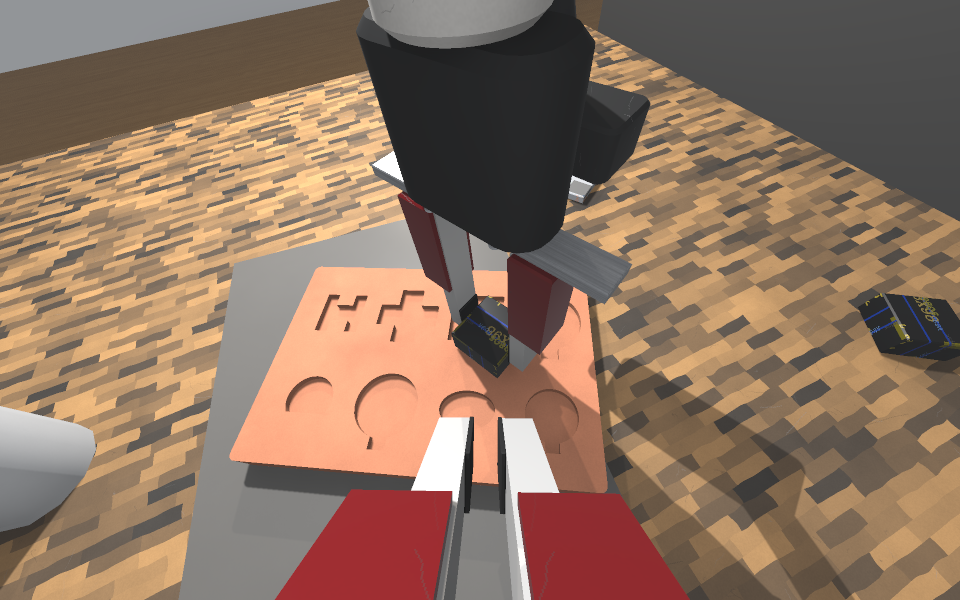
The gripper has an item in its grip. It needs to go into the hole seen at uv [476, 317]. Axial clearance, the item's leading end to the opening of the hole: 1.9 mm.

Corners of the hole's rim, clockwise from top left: x=454, y=295, x=504, y=296, x=501, y=342, x=447, y=340
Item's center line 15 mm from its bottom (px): x=492, y=332
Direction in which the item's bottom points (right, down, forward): [0.06, 0.55, 0.83]
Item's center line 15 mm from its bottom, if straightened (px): x=492, y=332
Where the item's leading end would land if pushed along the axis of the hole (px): x=493, y=343
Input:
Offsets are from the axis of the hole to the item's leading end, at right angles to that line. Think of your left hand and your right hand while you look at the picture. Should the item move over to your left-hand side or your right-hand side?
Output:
It should move over to the left-hand side.
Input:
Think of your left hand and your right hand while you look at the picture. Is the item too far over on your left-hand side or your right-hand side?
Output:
It's too far over on the right-hand side.
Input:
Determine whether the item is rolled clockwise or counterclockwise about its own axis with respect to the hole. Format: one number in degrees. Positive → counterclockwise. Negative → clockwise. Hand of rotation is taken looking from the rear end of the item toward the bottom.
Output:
-35
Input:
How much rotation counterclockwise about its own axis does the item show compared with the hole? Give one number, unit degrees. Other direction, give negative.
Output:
-35
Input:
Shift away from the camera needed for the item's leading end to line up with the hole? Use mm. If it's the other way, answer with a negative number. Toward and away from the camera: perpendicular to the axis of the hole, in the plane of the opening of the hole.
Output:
23
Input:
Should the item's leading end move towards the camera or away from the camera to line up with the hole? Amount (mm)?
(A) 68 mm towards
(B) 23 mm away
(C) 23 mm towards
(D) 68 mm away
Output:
B
